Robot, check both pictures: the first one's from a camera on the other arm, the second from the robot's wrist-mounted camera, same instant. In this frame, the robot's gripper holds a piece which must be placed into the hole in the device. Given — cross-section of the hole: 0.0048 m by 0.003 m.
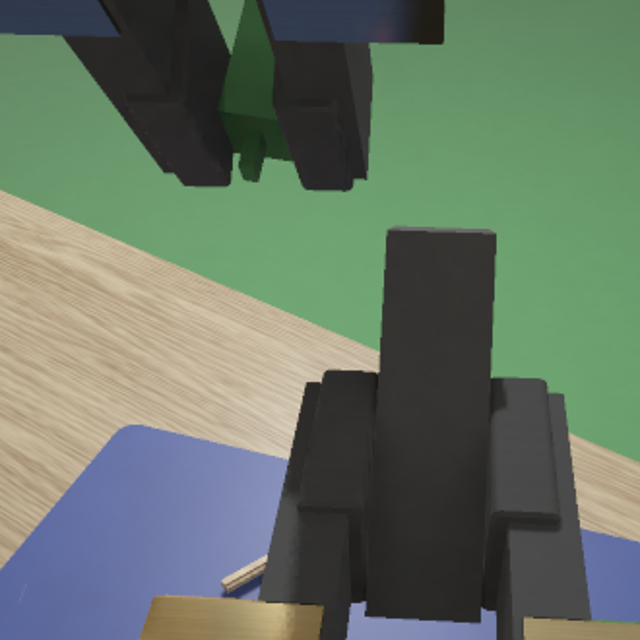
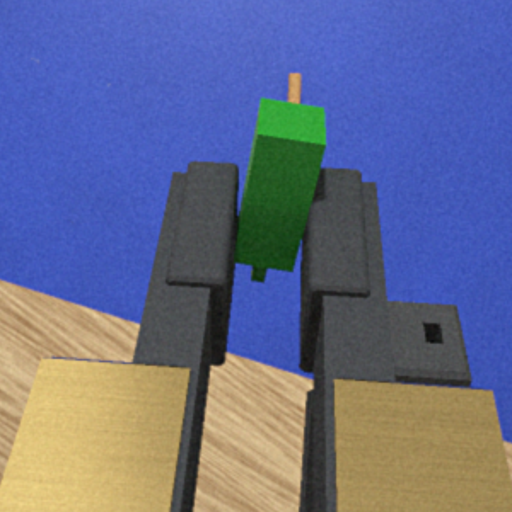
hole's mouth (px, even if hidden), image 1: [454, 250]
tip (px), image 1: [248, 174]
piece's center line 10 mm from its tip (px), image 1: [262, 115]
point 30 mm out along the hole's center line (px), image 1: [463, 57]
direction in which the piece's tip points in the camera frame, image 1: [-0.19, 0.97, -0.17]
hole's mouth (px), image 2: [433, 332]
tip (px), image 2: [257, 274]
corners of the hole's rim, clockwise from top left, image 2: [423, 322], [440, 323], [443, 343], [426, 342]
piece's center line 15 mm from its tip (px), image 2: [273, 203]
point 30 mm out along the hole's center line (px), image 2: [472, 199]
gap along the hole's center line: 0.0109 m
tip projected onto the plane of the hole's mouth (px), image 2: [255, 317]
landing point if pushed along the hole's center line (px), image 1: [242, 244]
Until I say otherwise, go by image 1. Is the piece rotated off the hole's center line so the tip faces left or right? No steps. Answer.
left
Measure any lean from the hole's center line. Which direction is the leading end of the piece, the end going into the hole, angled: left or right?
left
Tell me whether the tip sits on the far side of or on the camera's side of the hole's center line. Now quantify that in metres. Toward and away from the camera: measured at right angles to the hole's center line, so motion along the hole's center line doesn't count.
0.0043 m to the far side
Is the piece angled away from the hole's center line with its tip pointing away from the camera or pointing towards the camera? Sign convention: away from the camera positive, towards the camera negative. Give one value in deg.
-3
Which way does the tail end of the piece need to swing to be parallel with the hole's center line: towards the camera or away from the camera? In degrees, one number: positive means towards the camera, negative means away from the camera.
3
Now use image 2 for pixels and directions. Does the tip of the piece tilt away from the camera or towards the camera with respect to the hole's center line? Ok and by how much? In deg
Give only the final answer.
5 deg towards
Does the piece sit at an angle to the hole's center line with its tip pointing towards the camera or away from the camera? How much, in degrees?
5 deg towards
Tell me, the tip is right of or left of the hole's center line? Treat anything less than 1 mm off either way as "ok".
left
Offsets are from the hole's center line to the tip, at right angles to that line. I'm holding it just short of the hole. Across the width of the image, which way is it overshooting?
To the left.
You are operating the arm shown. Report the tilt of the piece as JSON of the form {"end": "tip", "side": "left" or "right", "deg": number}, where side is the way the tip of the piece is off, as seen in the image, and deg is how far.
{"end": "tip", "side": "left", "deg": 7}
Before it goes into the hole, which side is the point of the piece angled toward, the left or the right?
It's angled toward the left.
